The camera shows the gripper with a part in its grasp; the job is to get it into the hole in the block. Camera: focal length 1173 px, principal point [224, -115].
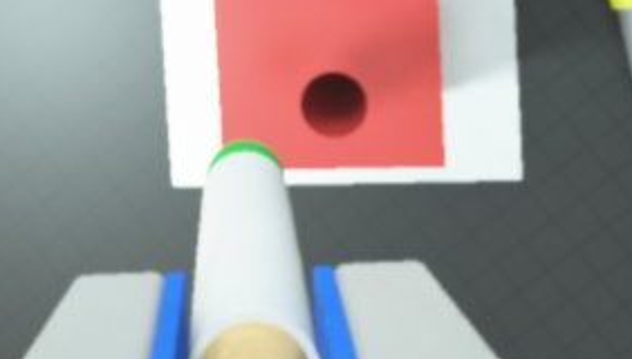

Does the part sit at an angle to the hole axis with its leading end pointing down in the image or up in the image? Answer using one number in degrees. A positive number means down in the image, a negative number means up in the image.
4.1
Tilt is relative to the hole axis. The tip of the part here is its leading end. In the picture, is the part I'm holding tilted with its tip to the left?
Yes
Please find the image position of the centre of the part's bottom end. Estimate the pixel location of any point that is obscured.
[245, 178]
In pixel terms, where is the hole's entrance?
[333, 104]
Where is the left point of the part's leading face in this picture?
[211, 177]
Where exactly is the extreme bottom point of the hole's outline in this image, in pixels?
[333, 138]
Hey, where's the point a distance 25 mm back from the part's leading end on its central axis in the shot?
[247, 222]
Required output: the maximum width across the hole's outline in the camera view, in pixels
68
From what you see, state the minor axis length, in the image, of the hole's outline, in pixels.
66
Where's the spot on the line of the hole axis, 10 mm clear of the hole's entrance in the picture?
[332, 118]
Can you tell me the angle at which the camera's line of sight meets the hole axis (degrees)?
14.2
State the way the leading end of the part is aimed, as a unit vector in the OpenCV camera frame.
[0.01, 0.01, 1.00]
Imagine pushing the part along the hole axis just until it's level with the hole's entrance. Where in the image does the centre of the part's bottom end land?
[268, 108]
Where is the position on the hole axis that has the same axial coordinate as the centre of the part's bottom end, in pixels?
[325, 174]
